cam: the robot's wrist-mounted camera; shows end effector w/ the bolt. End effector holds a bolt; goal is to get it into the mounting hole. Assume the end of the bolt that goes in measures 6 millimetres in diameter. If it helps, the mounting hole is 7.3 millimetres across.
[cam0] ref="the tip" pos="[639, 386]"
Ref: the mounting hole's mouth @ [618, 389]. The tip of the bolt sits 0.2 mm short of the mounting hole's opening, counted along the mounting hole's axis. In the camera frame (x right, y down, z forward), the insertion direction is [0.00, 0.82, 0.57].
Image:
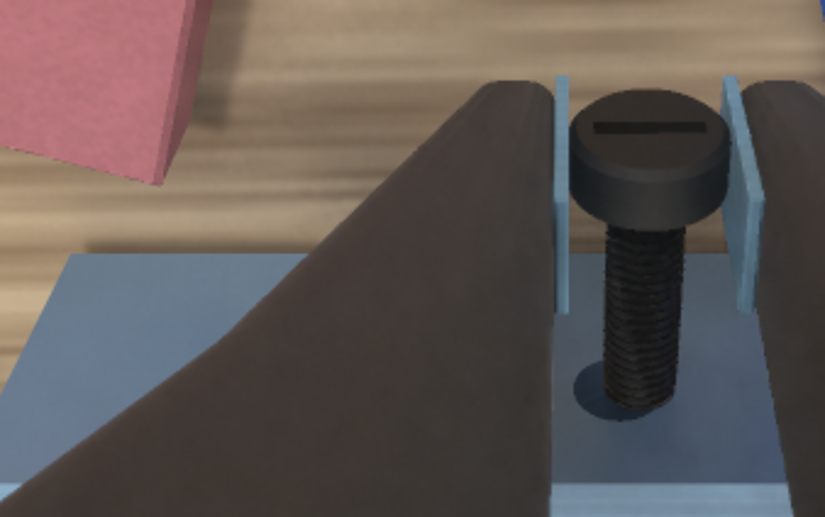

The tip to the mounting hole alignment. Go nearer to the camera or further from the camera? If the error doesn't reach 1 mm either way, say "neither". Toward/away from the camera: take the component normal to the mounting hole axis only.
neither
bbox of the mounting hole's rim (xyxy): [573, 358, 663, 421]
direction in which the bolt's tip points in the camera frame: [0.00, 0.81, 0.59]
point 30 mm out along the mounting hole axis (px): [627, 63]
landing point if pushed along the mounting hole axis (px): [639, 388]
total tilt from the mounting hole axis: 1°
